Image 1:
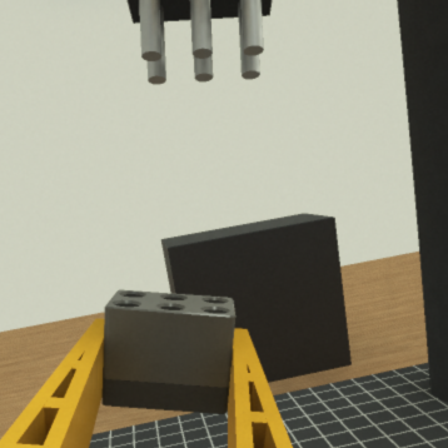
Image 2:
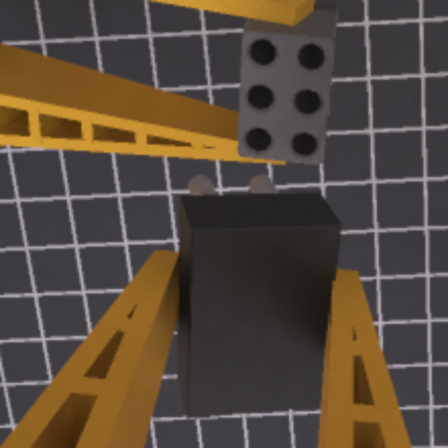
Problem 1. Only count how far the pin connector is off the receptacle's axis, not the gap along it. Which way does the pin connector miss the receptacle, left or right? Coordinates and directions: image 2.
left
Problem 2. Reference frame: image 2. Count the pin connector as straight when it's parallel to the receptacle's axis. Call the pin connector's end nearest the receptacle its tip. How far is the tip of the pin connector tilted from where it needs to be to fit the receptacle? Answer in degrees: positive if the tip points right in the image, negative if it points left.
-16°
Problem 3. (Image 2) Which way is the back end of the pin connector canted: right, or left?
It's canted right.
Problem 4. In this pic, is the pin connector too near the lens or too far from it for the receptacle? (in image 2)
Too far
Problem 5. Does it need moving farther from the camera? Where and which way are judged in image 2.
No.
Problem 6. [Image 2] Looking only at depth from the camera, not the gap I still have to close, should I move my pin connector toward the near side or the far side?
Toward the near side.
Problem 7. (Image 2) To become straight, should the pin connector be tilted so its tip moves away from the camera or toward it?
It should be tilted so its tip moves toward the camera.
